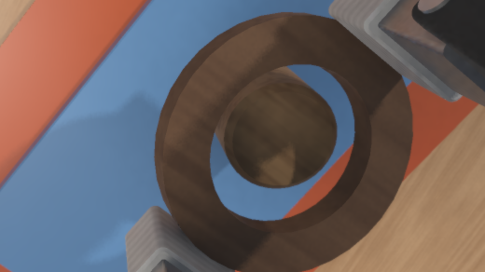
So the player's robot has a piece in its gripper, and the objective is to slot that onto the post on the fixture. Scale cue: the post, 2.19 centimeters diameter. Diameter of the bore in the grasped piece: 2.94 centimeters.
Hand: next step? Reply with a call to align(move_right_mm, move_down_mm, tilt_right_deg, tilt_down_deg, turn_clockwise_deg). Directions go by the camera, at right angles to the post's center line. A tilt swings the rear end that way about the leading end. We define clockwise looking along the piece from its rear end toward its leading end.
align(3.9, 3.6, -12, 3, 0)
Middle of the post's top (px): x=282, y=139
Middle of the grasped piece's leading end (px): x=279, y=141
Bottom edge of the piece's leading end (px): x=273, y=260
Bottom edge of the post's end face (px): x=278, y=185
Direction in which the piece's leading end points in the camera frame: [-0.21, -0.19, 0.96]
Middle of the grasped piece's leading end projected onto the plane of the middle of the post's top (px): x=263, y=121
